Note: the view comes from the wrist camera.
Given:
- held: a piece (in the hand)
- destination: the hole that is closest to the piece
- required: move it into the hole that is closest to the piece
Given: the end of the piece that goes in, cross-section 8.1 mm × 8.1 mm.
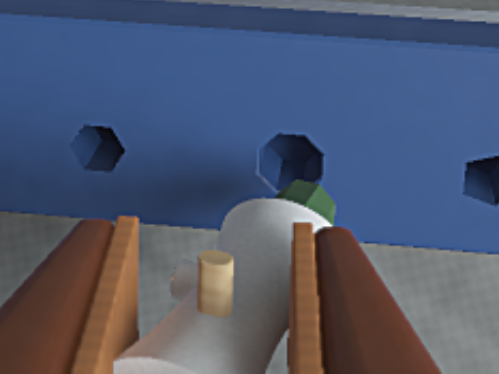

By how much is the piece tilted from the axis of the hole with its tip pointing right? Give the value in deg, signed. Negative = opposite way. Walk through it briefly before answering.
Tip at (307, 207)
30 mm back along its center line: (222, 333)
If it were straight, that would be at (286, 347)
The difference has a component of 66.4 px left
At about 9.16 px/mm, that's 66.4 / 9.16 = 7.2 mm
Its rear end leans asin(7.2 / 30) = 14° that way, so its tip points right
Answer: 14

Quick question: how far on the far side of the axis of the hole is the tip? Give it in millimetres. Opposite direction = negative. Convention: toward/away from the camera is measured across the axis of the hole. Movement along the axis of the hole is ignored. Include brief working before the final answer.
Tip at (307, 207), hole at (289, 164)
Gap along the axis ≈ 9.7 mm
Pushed straight in, it lands at (312, 173)
Its miss has a component of 5.3 px to the far side
Scale that way ≈ 6.11 px/mm
Offset = 5.3 / 6.11 = 0.9 mm
Answer: 0.9

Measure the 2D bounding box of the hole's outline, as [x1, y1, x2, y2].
[258, 135, 321, 192]

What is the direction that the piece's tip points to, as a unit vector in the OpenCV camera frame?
[0.34, -0.25, 0.91]

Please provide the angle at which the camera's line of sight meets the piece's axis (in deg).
34

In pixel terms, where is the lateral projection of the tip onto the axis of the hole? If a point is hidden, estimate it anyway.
(283, 197)
